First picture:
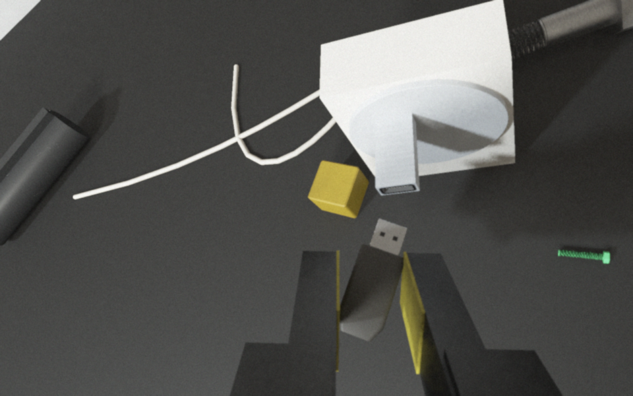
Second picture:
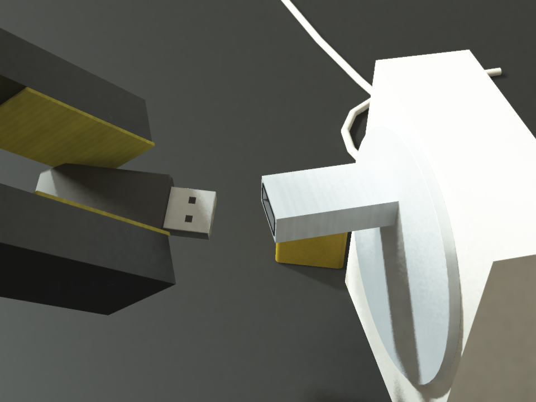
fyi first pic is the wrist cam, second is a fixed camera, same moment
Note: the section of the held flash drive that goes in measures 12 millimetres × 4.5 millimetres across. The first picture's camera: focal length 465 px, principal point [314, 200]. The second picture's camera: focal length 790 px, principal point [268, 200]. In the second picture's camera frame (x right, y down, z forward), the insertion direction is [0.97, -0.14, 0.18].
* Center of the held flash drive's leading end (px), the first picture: [392, 224]
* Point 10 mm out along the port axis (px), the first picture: [398, 212]

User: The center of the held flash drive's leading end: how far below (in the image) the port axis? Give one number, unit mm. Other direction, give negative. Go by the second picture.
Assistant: -0.4
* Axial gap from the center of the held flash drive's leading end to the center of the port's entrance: 13.9 mm
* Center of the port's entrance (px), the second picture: [268, 209]
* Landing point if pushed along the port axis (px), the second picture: [265, 208]
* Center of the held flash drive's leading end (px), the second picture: [213, 215]
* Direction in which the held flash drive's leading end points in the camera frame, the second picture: [0.99, 0.11, -0.06]
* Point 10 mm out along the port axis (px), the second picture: [230, 214]
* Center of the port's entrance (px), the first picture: [397, 189]
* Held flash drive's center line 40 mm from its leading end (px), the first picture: [360, 320]

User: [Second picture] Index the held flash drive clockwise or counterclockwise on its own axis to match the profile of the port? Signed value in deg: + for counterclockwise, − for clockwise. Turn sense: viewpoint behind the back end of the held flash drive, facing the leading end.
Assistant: 21
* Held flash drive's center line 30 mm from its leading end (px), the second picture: [99, 202]

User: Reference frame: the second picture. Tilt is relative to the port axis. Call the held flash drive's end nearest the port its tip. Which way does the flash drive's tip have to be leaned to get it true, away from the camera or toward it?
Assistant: Away
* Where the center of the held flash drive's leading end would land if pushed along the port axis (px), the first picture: [391, 192]

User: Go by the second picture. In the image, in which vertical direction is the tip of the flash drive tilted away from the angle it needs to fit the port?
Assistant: Down

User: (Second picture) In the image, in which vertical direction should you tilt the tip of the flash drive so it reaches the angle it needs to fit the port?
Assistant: Up

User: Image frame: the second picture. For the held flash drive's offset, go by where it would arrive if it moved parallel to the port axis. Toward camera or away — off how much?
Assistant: 4.1 mm away from the camera.

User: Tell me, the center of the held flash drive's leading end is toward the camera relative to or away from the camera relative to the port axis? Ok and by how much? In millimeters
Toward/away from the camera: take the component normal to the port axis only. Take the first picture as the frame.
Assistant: Away, 3.3 mm

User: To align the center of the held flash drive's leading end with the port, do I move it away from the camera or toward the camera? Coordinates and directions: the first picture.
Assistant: Toward
